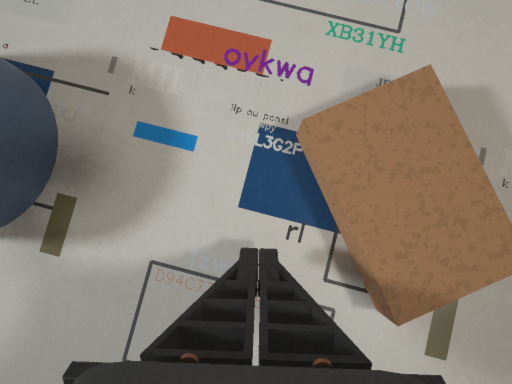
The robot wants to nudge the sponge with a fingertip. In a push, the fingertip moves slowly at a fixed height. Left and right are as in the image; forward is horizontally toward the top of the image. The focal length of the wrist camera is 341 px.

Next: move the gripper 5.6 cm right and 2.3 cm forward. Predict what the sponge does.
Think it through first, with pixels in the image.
The push goes from [258, 255] to [375, 206].
In the image, it goes mostly right.
The center of mass is at [401, 193]. Projected to the push's height, it's at [409, 192].
The push's line passes through the center of mass.
Pushing right, through the center of mass, slides it with almost no turn.
Answer: It slides along with almost no turn.

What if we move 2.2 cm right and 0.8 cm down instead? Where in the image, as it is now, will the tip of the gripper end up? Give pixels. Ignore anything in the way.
[303, 253]
